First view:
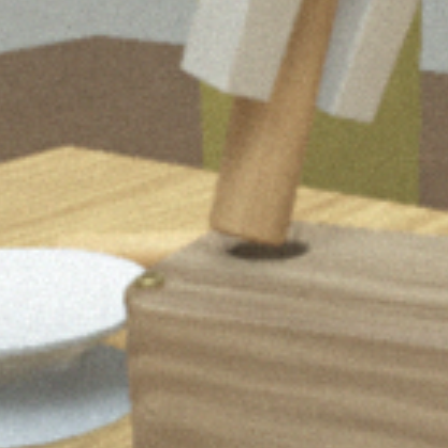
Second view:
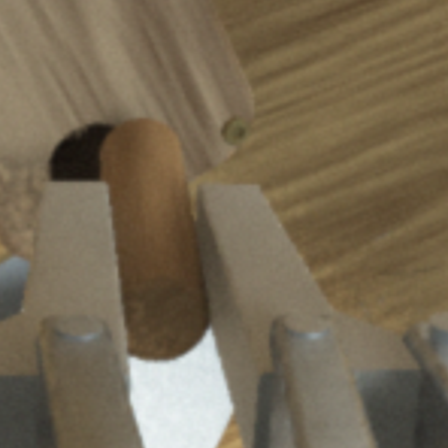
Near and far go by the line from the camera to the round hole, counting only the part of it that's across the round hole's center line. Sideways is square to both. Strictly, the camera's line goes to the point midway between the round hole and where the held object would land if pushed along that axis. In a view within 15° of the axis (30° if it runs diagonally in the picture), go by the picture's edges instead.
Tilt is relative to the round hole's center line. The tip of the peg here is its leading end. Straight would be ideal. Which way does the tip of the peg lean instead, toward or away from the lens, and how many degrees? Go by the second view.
Away from the lens, 9.5°
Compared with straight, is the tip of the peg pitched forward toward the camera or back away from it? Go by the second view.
The tip is pitched back away from the camera.
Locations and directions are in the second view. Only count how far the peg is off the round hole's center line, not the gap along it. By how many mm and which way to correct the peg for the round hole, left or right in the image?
7 mm left
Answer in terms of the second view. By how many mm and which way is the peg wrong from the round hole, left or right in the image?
7 mm right
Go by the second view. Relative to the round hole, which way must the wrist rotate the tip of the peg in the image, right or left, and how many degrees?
Left, 14.0 degrees
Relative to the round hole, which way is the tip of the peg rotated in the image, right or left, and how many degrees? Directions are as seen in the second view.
Right, 14.0 degrees
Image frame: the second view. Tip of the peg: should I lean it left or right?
Left.
